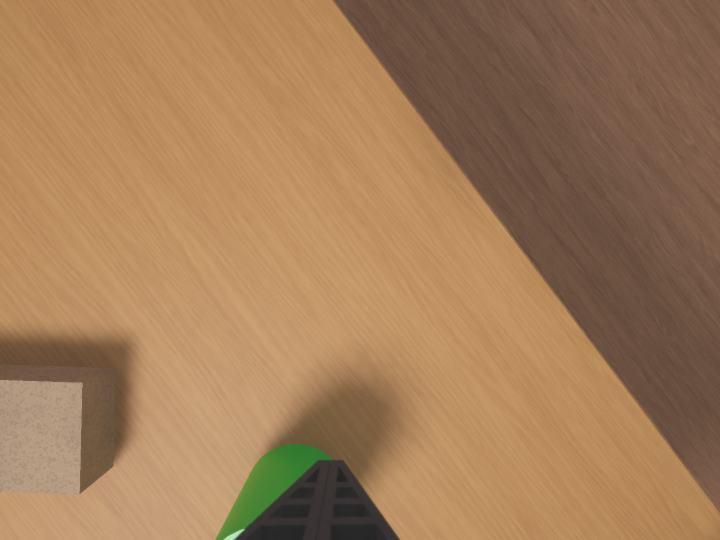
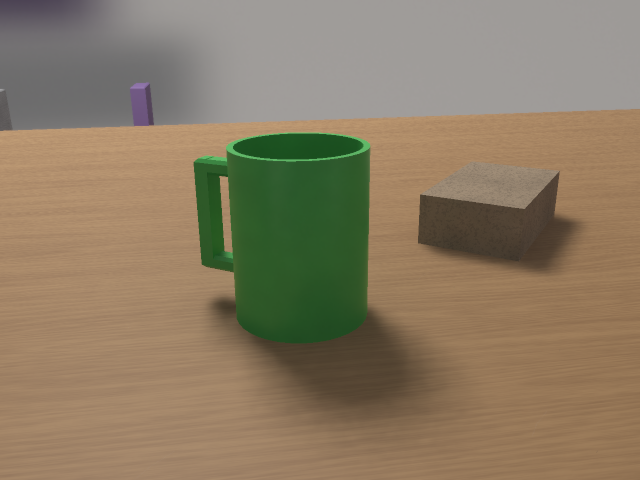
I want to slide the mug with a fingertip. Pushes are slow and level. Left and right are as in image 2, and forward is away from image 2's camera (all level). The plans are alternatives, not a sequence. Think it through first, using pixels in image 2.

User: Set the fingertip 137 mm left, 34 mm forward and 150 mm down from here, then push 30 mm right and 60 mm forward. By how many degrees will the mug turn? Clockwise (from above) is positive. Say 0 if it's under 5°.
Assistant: Center of mass: [290, 241]
Path: [175, 306] to [250, 259]
Looking along the push, its line passes 24 mm left of the center of mass.
Pushing on the left turns it clockwise.
Answer: 36

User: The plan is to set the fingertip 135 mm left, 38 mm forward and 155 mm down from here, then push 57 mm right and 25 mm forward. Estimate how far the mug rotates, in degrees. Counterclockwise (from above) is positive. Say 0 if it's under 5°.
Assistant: Center of mass: [290, 241]
Path: [183, 311] to [299, 289]
Looking along the push, its line passes 26 mm right of the center of mass.
Pushing on the right turns it counterclockwise.
Answer: 43
